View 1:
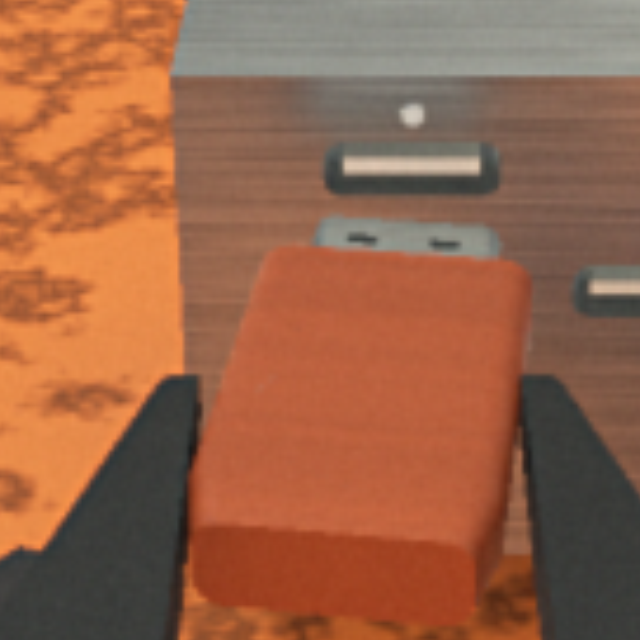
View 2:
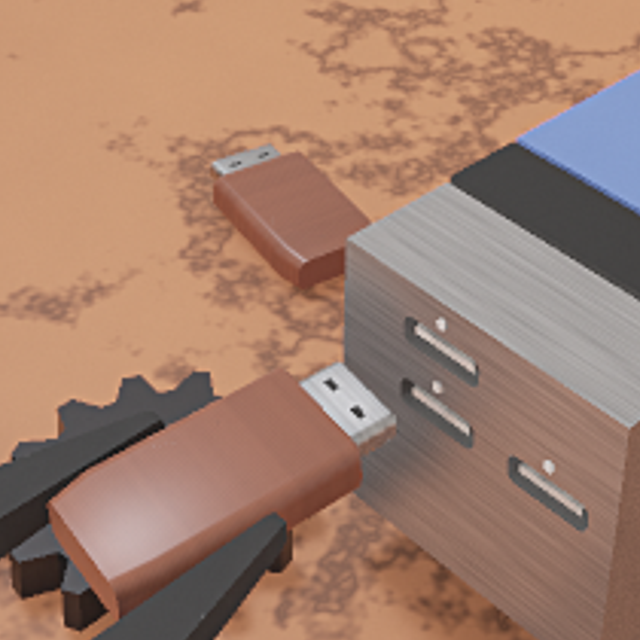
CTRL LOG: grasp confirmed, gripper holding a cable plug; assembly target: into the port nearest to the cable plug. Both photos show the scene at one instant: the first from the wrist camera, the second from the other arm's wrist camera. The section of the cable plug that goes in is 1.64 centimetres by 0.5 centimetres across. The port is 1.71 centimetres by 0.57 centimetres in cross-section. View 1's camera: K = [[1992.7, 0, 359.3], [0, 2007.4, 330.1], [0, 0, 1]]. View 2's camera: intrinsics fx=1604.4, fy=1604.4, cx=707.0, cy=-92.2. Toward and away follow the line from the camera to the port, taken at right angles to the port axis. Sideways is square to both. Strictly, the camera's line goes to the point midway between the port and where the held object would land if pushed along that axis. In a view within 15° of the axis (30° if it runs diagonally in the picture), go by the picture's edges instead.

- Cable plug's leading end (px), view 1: (408, 243)
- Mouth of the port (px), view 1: (412, 170)
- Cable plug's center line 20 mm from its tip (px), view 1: (379, 370)
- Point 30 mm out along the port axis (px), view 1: (420, 321)
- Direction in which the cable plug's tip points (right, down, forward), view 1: [0.14, -0.55, 0.83]
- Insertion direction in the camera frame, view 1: [0.00, -0.48, 0.88]
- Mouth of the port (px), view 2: (440, 351)
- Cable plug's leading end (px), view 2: (366, 398)
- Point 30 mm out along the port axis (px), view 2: (291, 450)
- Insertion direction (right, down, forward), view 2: [0.60, -0.28, 0.75]
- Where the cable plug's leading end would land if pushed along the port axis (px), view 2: (437, 351)
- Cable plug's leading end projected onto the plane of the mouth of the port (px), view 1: (405, 174)

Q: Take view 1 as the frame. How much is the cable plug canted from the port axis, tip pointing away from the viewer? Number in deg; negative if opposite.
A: -4

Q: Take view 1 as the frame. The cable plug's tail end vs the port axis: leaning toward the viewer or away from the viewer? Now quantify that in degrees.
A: Away, 4 degrees

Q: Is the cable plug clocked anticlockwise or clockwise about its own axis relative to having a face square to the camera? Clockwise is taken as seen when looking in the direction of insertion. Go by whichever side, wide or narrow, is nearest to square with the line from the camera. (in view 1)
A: Anticlockwise

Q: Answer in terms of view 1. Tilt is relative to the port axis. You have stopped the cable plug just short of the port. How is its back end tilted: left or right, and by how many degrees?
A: Left, 8°

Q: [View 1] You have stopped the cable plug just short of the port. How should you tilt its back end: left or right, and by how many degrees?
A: Right, 8°

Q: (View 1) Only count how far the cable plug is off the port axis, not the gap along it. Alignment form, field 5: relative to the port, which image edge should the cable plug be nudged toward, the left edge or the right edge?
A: Right edge

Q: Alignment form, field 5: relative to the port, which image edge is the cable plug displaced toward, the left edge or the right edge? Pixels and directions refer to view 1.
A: Left edge

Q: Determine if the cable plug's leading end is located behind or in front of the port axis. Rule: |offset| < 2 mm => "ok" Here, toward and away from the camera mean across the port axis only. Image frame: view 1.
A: ok
